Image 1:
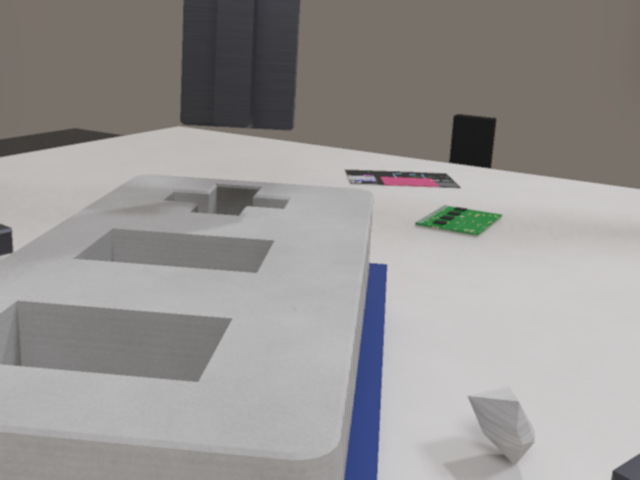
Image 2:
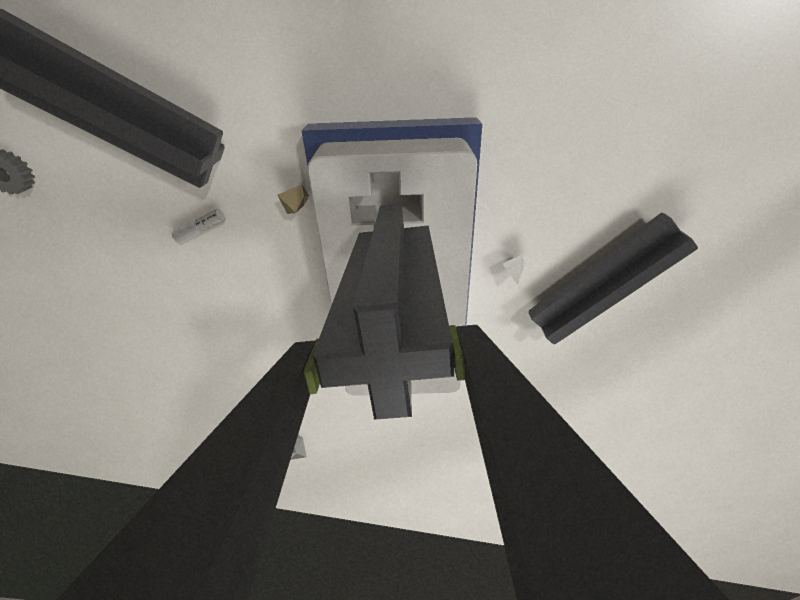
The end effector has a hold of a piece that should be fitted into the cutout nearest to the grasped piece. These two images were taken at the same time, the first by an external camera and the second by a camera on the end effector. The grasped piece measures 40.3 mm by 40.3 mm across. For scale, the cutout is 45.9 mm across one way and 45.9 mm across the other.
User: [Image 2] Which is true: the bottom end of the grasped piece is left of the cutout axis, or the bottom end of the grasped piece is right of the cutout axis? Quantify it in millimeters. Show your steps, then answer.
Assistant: Leading end at (394, 238), cutout at (386, 209)
Gap along the axis ≈ 28.3 mm
Pushed straight in, it lands at (395, 219)
Its miss has a component of 9.3 px right
Scale that way ≈ 1.57 px/mm
Offset = 9.3 / 1.57 = 5.9 mm
Answer: 5.9 mm right

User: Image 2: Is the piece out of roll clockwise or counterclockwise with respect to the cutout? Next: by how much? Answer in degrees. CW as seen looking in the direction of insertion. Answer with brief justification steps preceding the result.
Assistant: Across its leading end, its midline runs from (362, 241) to (427, 235)
Matched to the cutout, that would run from (362, 239) to (427, 237)
So it's rolled about 4° counterclockwise
Answer: 4° counterclockwise

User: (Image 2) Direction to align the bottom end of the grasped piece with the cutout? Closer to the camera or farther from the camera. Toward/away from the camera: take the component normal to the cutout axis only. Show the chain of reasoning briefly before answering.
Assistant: Image 2: leading end at (394, 238), cutout at (386, 209)
Image 1: leading end at (238, 127), cutout at (226, 198)
Let g be the gap along the axis, d the offset away from image 2's camera, and s the offset to the right in image 2
s ≈ 6.0 mm
In image 2 it looks 15.8 mm out along the axis: 0.37 g + 0.93 d - 0.03 s = 15.8
In image 1 it looks 25.7 mm out along the axis: 0.97 g - 0.23 d - 0.07 s = 25.7
Solving: g = 28.3 mm, d = 5.9 mm
Answer: Closer

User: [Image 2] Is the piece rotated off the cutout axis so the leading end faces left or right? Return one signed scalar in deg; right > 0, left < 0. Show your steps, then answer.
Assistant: Leading end at (394, 238)
50 mm back along its center line: (392, 270)
If it were straight, that would be at (394, 284)
The difference has a component of 2.6 px left
At about 2.12 px/mm, that's 2.6 / 2.12 = 1.2 mm
Its back end leans asin(1.2 / 50) = 1° that way, so its leading end points right
Answer: 1

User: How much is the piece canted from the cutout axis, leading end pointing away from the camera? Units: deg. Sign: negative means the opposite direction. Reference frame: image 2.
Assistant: 9
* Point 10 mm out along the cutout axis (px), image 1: (226, 172)
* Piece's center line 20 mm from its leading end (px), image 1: (240, 71)
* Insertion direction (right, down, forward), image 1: [-0.05, 0.96, 0.28]
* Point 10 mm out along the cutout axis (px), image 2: (385, 216)
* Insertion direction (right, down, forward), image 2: [-0.01, -0.58, 0.82]
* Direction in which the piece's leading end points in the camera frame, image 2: [0.00, -0.45, 0.90]
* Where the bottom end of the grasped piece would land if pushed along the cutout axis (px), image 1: (236, 203)
